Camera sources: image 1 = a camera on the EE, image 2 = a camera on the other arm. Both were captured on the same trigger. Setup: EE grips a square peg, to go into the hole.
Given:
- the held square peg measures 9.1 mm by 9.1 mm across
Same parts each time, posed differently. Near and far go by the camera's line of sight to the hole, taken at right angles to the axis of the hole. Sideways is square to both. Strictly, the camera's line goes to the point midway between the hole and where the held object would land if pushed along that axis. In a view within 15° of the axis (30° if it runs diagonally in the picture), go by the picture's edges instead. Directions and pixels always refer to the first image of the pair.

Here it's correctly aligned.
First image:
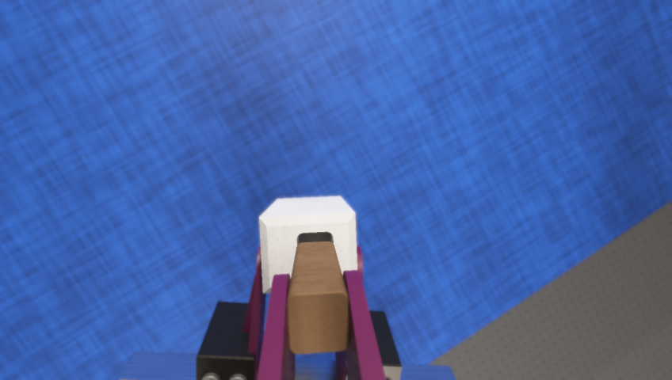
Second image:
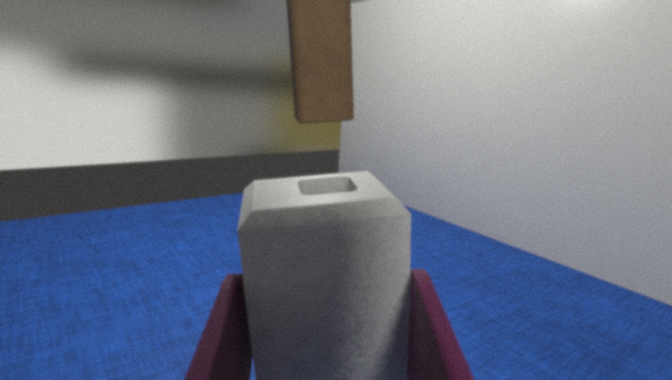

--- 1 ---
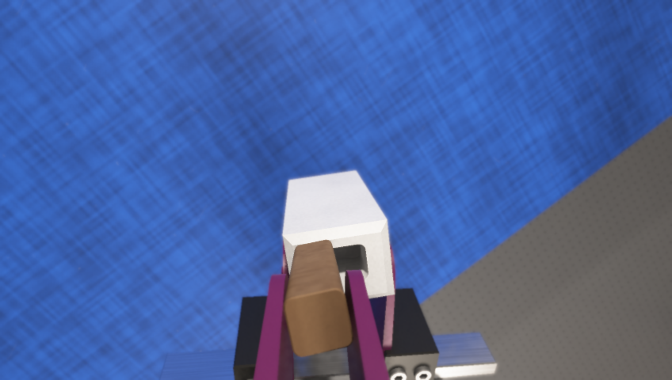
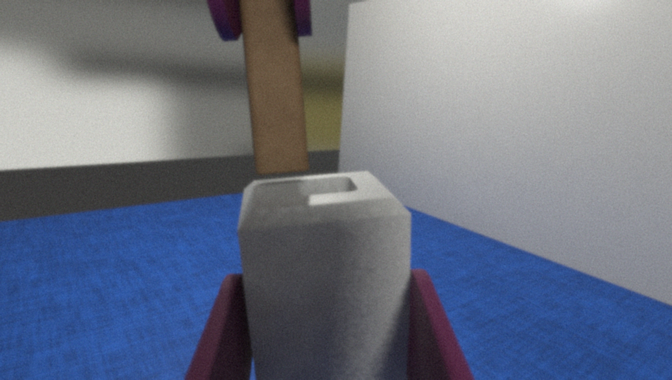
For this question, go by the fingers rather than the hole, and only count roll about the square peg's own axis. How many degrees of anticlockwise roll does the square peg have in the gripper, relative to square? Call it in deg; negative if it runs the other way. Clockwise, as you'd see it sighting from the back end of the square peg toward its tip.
9.1

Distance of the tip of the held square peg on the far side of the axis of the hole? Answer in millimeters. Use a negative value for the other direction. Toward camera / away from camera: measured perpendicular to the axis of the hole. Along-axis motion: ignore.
-3.5

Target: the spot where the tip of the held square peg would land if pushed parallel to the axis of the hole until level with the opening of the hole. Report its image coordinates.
(315, 256)

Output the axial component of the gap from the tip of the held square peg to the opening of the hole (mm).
2.3

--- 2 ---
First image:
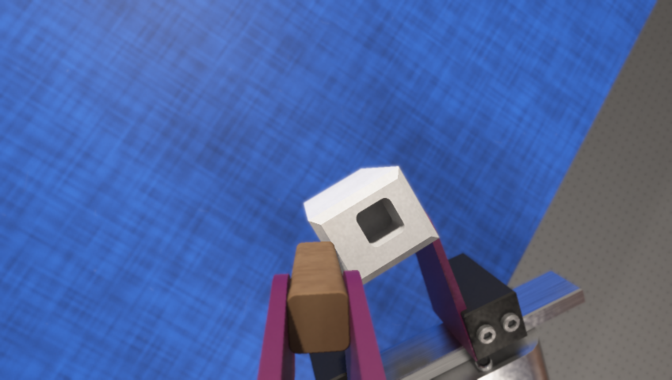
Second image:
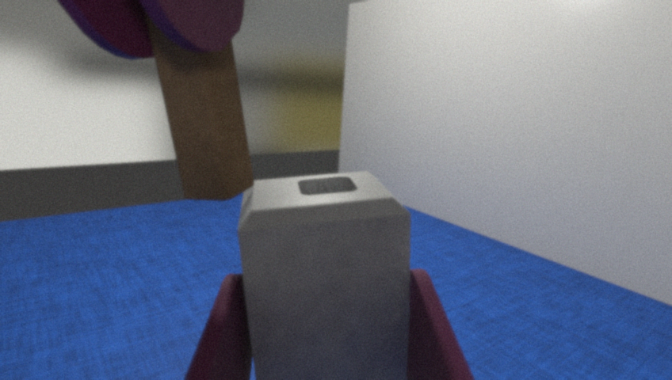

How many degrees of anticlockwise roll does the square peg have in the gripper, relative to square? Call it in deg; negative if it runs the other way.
0.0

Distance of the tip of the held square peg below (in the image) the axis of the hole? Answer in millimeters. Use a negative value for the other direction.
8.9

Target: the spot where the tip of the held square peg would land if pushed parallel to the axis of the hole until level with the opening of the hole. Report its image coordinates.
(315, 260)

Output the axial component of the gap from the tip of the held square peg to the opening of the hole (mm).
0.4

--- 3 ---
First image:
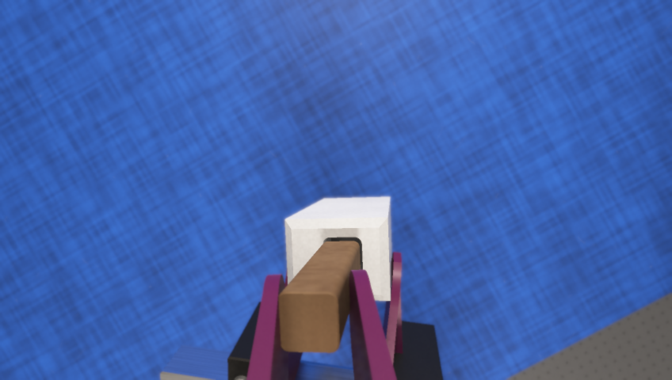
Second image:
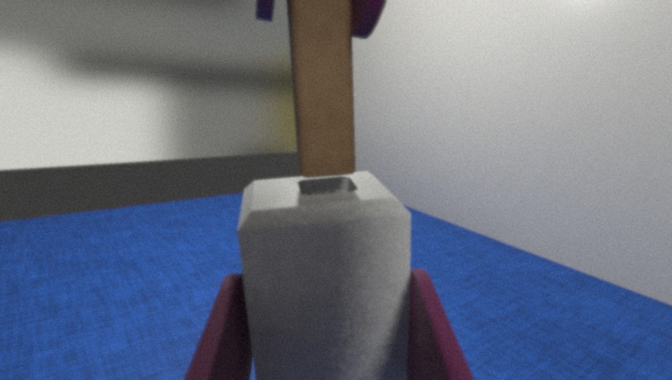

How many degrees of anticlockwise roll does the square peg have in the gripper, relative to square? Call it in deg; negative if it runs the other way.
0.0

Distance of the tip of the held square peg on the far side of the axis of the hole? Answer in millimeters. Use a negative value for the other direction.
0.1

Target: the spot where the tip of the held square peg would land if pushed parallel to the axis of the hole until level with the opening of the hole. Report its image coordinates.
(342, 257)

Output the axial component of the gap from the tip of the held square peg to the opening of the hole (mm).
2.8
